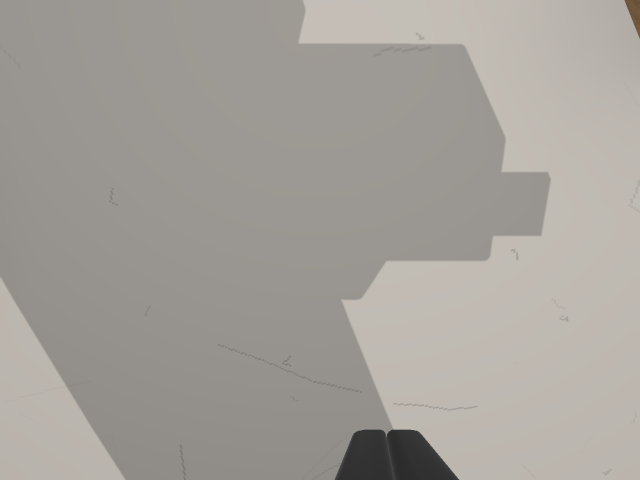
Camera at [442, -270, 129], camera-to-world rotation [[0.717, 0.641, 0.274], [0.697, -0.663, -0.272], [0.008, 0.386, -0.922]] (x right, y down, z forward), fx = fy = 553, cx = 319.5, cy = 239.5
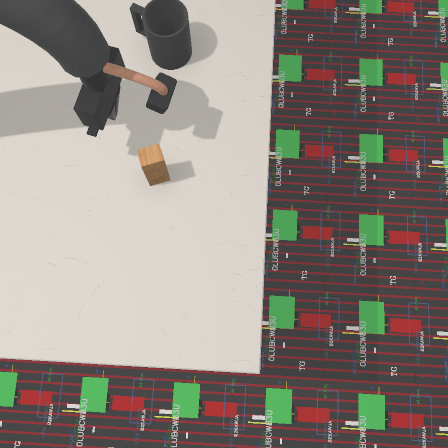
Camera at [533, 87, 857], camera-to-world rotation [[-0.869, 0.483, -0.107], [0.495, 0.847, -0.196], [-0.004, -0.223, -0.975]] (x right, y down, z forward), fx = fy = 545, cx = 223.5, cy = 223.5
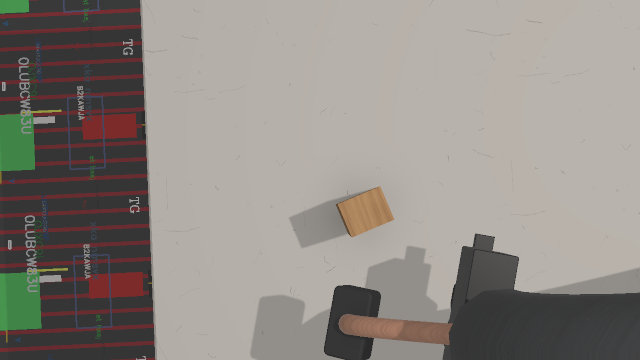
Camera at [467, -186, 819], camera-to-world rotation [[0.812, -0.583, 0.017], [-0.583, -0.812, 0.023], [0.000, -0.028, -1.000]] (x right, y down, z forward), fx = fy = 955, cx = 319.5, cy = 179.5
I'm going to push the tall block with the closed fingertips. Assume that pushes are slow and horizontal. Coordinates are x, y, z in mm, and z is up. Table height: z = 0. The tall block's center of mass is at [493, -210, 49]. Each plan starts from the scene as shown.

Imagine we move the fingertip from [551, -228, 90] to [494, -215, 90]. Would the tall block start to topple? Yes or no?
Yes

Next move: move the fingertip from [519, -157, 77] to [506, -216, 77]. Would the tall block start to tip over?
Yes.
